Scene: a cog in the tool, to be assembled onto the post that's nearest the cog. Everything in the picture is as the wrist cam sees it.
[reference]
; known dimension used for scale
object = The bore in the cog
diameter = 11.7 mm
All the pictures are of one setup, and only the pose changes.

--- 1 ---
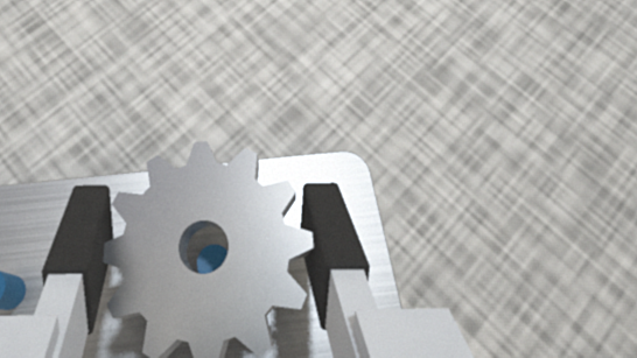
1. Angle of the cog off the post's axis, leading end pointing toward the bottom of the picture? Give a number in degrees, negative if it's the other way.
-0.5
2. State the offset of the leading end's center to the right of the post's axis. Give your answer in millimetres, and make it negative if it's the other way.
-1
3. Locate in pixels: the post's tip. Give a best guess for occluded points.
[214, 262]
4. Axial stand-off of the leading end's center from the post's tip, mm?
Hard to tell from nearly end-on: probably 8 to 25 mm. A look from the side would help.

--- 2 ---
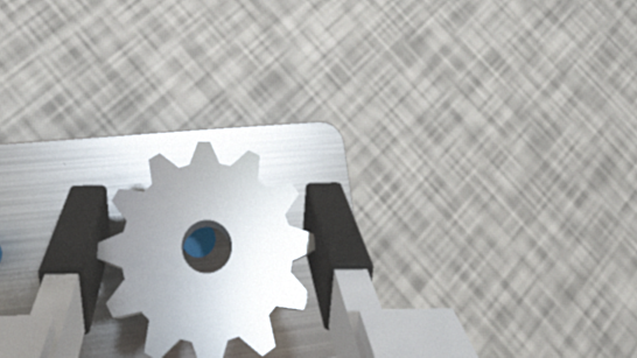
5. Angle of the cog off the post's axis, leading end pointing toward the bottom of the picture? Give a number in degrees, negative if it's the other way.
12.5
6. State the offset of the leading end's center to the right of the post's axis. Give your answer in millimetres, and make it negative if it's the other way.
0
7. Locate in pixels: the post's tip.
[198, 239]
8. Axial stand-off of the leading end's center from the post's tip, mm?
Hard to tell from nearly end-on: probably 10 to 27 mm. A look from the side would help.

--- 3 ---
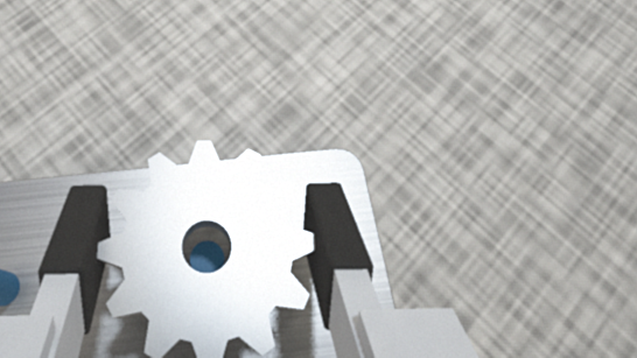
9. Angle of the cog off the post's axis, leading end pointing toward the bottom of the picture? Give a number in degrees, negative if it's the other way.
0.0
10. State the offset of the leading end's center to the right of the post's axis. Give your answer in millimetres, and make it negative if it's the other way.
0
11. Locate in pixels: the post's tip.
[207, 258]
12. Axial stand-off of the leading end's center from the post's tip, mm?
Hard to tell from nearly end-on: probably 9 to 25 mm. A look from the side would help.
